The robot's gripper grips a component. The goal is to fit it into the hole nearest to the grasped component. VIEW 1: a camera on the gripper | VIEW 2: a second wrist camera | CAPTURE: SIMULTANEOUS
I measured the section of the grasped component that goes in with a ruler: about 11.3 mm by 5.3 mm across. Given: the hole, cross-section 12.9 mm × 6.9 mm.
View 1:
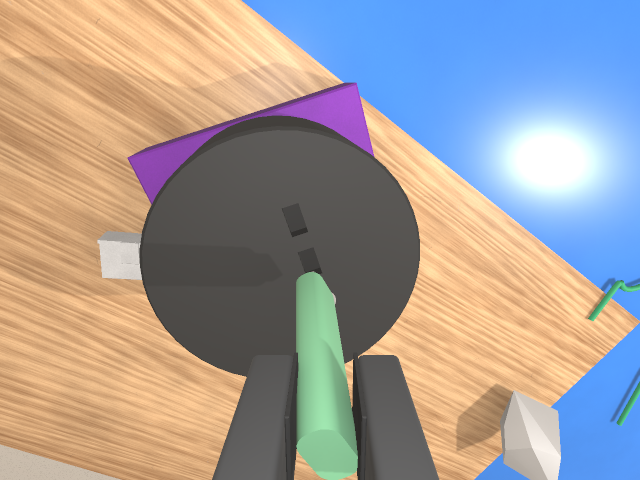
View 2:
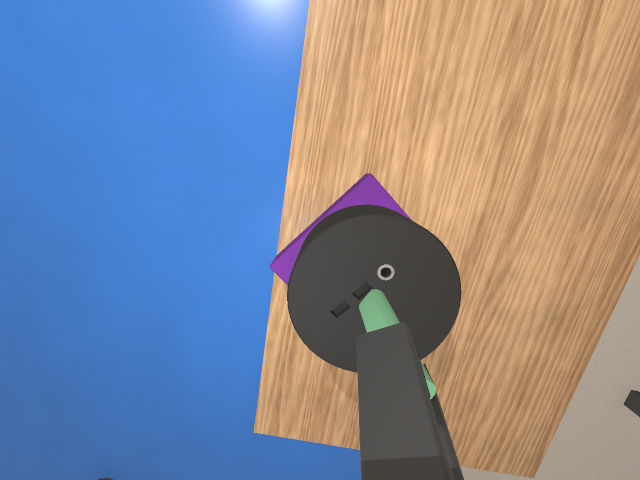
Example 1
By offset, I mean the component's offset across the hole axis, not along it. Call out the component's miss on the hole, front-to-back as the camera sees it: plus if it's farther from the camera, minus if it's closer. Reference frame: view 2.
-0.8 mm
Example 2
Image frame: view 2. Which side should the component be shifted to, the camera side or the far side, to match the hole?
The far side, 0.8 mm.
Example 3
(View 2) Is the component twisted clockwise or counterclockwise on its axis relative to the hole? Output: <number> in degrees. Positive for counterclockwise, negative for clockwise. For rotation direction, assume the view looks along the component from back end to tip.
11
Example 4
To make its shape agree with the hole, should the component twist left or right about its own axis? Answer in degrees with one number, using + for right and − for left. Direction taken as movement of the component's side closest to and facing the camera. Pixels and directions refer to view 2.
11
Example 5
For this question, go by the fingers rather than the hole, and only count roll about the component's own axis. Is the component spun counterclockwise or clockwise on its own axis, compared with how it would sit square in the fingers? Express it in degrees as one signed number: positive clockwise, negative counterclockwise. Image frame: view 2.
-27
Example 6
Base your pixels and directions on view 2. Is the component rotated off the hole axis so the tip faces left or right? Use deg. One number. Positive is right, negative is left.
-4
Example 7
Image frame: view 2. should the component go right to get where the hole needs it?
no
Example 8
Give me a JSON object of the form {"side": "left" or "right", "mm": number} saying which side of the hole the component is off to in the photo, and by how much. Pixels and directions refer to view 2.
{"side": "right", "mm": 3.3}
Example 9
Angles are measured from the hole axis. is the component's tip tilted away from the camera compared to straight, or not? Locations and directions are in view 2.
no
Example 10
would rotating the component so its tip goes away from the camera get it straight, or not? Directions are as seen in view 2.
yes
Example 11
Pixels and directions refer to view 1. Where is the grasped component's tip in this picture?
(314, 283)
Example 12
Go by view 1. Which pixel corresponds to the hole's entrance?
(310, 262)
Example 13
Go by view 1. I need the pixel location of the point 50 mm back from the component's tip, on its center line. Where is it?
(322, 378)
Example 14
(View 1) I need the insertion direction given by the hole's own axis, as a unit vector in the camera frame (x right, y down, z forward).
[-0.14, -0.39, 0.91]
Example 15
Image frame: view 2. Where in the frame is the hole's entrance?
(362, 291)
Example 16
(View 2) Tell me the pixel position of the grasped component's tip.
(369, 297)
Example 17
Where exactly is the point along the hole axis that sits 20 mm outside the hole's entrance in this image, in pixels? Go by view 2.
(366, 305)
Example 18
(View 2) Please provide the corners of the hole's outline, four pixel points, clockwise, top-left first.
(351, 293), (366, 281), (373, 288), (358, 300)
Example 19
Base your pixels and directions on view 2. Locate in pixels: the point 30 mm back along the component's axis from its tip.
(382, 326)
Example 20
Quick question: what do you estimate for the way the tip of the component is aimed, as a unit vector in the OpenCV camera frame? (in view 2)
[-0.04, -0.28, 0.96]
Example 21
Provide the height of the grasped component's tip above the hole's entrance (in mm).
12.2 mm
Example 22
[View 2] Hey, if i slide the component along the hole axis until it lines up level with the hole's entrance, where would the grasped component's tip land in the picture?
(367, 288)
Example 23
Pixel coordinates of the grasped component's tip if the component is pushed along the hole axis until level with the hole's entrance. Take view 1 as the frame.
(310, 270)
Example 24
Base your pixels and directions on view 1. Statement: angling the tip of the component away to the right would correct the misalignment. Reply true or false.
false
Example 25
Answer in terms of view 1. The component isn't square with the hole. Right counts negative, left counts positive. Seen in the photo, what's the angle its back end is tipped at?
5°
